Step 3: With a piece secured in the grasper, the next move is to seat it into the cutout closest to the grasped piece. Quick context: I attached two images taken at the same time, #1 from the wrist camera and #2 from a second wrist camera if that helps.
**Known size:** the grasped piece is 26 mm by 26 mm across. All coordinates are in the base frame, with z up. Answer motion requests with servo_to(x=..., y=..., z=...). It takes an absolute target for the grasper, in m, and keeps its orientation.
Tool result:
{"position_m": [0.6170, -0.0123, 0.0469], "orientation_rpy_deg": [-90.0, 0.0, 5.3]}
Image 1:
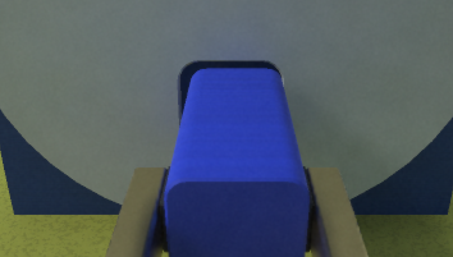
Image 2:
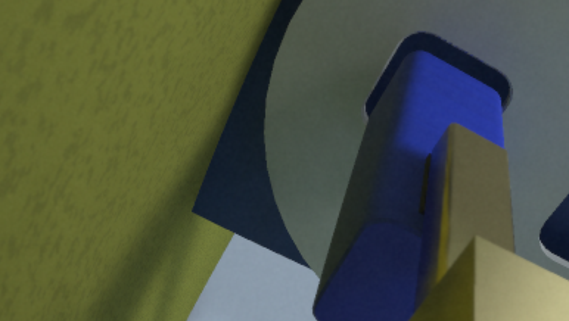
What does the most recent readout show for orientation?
[-90.0, 0.0, 5.3]
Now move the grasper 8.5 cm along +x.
servo_to(x=0.7020, y=-0.0123, z=0.0469)
